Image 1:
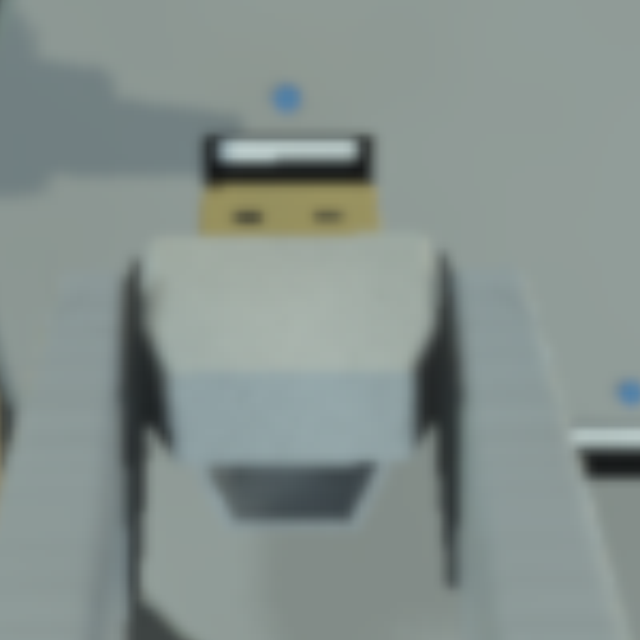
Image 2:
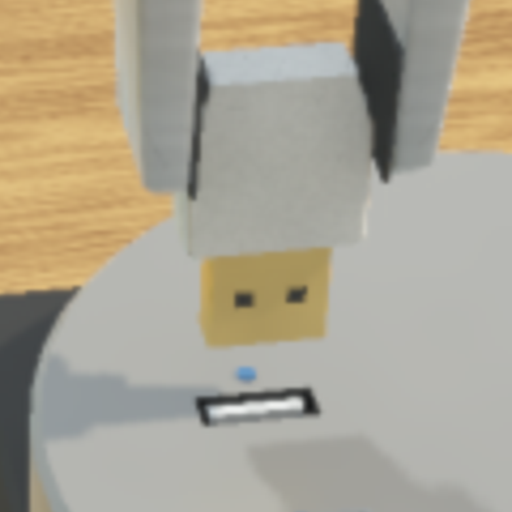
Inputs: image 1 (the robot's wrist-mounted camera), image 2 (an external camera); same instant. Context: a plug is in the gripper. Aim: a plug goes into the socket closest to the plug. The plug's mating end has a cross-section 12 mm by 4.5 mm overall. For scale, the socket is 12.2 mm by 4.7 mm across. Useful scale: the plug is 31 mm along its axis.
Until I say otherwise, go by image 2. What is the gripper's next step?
It's lined up and straight, so push it straight in.
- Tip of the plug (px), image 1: (289, 215)
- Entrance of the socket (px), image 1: (288, 165)
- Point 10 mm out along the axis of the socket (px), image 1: (288, 218)
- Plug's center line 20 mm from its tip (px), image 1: (290, 338)
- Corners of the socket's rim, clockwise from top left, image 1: (201, 135), (373, 133), (373, 194), (203, 196)
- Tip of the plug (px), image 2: (262, 331)
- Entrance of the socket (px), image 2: (257, 406)
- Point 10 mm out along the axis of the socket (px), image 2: (262, 325)
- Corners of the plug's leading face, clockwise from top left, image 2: (198, 323), (315, 312), (326, 339), (207, 350)
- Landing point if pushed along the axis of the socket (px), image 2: (257, 406)
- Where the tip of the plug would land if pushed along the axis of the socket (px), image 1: (288, 165)
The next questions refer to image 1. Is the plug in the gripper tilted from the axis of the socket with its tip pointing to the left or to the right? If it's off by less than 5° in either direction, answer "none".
none
